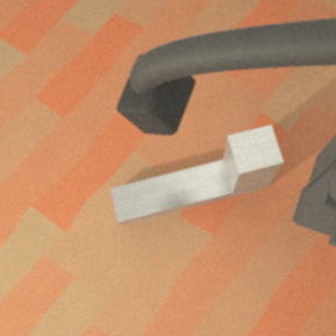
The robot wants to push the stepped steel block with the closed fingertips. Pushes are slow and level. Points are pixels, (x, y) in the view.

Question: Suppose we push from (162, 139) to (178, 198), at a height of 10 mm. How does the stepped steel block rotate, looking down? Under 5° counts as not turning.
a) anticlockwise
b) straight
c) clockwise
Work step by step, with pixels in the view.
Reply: In the view, it goes mostly down.
The center of mass is at (216, 176). Projected to the push's height, it's at (215, 180).
The push's line passes left of the center of mass.
Pushing down, left of the center of mass, turns it counterclockwise.
Answer: a
